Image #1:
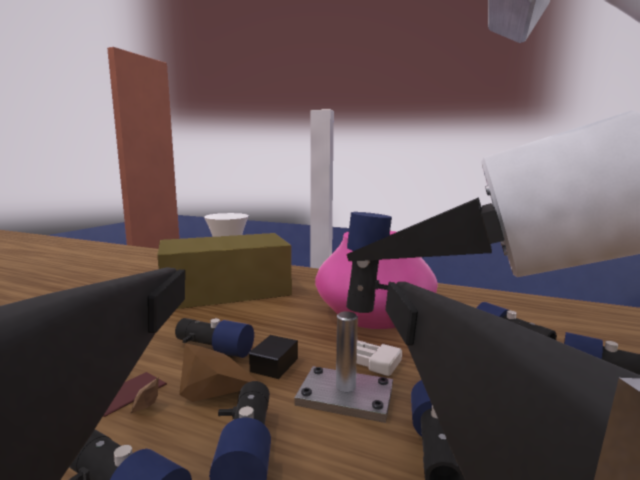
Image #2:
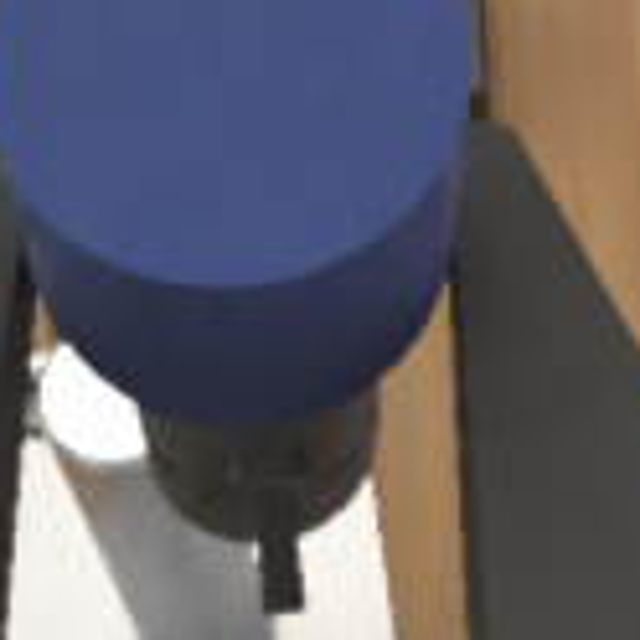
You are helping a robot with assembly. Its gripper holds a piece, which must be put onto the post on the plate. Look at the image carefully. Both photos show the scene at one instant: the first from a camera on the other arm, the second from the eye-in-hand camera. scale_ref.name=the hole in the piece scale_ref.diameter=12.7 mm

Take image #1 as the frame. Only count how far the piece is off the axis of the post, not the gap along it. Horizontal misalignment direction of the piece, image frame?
right

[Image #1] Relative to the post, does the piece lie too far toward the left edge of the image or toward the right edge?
It lies too far toward the right edge.

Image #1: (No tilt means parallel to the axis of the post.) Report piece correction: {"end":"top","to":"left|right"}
{"end":"top","to":"left"}

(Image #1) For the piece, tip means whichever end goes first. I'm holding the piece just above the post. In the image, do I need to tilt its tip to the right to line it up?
Yes

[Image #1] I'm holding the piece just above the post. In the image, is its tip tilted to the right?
No

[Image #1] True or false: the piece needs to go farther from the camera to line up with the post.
False

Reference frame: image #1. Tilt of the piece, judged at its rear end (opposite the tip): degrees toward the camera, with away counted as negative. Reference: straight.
-2.5°

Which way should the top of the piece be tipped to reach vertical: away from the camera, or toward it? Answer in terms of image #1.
toward

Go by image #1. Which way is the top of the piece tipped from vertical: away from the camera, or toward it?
away
